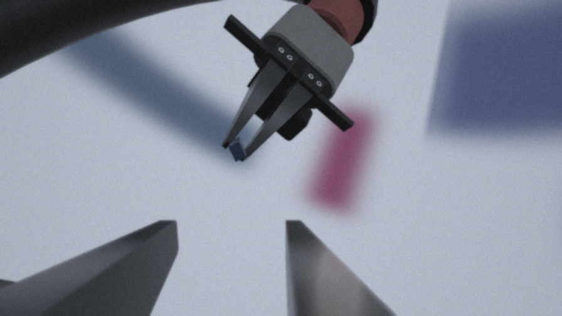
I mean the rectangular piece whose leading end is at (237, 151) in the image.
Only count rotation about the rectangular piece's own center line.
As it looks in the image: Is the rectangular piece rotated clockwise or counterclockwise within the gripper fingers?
clockwise
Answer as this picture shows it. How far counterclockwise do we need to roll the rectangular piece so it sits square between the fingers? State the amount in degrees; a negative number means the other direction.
26
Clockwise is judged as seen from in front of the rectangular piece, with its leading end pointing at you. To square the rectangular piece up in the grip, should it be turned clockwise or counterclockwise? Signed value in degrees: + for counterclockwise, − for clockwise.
26
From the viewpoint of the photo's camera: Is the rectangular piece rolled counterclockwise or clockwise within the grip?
clockwise
